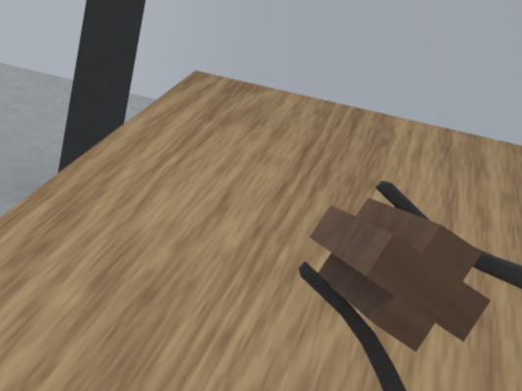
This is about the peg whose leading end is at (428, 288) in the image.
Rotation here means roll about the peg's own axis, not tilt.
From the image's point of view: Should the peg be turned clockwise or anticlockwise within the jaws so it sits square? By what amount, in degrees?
10 degrees clockwise
